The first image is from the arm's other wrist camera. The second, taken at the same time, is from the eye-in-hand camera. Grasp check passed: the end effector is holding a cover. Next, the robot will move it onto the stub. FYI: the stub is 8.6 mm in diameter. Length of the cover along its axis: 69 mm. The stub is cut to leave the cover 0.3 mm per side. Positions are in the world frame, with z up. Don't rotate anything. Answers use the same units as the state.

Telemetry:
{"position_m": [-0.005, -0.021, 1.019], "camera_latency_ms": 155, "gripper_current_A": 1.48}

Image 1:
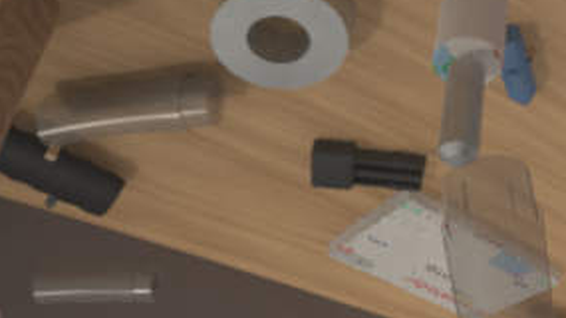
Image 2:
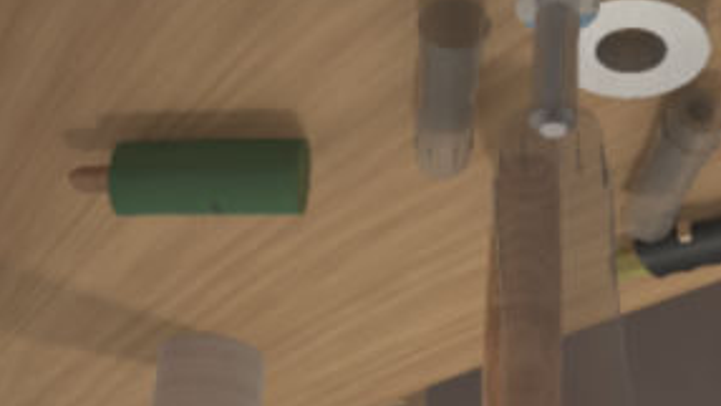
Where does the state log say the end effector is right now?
[-0.005, -0.021, 1.019]

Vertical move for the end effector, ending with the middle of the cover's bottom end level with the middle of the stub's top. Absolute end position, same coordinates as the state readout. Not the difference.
[-0.005, -0.021, 1.013]
